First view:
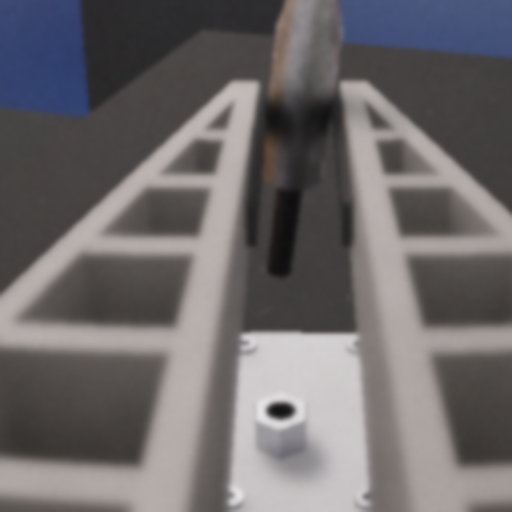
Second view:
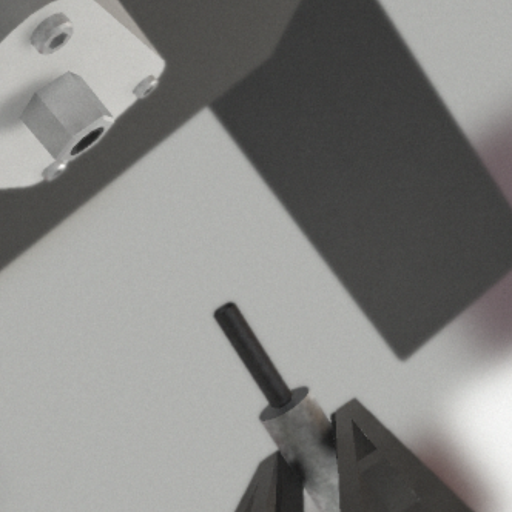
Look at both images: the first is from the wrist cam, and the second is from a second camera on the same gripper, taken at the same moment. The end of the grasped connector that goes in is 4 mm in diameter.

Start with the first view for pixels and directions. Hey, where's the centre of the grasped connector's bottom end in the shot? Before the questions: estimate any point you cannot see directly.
[278, 273]
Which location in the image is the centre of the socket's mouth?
[280, 410]
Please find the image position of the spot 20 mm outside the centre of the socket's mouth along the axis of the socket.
[279, 319]
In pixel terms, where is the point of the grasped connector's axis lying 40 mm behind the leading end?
[309, 37]
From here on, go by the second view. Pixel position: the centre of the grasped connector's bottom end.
[221, 306]
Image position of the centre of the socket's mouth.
[87, 141]
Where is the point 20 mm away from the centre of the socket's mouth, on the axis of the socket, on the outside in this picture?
[180, 254]
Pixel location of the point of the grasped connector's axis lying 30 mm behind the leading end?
[322, 463]
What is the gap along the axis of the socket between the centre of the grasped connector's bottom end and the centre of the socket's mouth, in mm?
29.6 mm
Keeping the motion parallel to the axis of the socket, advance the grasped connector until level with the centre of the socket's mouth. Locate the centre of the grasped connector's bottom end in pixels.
[85, 140]
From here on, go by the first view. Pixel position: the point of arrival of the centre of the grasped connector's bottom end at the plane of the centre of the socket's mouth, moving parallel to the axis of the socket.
[280, 413]
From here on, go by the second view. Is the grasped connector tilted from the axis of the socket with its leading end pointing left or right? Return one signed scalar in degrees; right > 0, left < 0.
7.0
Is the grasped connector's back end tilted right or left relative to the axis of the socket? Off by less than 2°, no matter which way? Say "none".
left
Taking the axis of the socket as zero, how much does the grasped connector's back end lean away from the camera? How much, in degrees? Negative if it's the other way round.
-0.5
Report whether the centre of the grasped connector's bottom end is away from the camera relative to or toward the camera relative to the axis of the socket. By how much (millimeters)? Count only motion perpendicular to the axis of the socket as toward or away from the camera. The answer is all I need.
toward, 0.9 mm
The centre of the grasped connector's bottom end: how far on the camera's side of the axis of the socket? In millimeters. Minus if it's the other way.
0.9
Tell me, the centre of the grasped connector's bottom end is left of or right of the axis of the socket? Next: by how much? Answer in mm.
left, 0.2 mm
